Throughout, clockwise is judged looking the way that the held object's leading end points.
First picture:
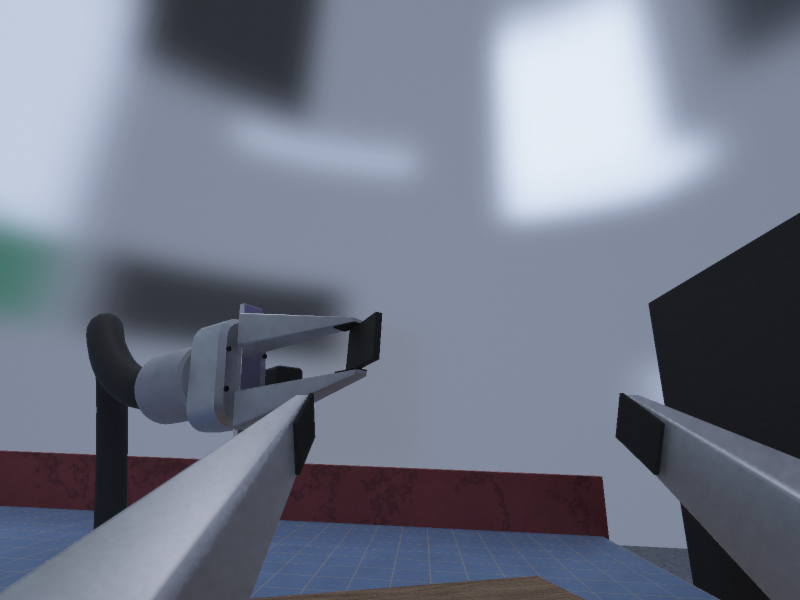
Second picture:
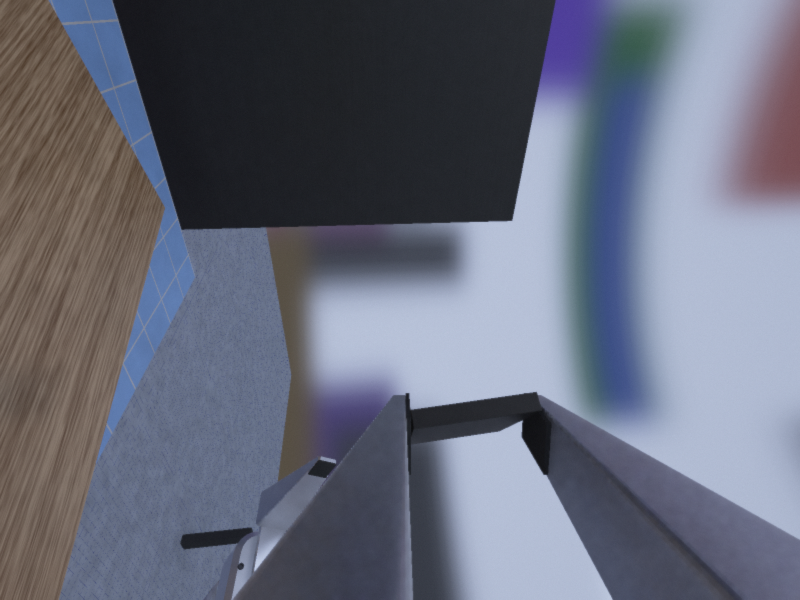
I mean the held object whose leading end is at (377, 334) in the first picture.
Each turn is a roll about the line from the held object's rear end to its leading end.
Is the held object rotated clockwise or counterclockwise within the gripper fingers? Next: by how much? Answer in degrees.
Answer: counterclockwise, 8.0°

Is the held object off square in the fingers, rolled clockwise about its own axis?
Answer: no
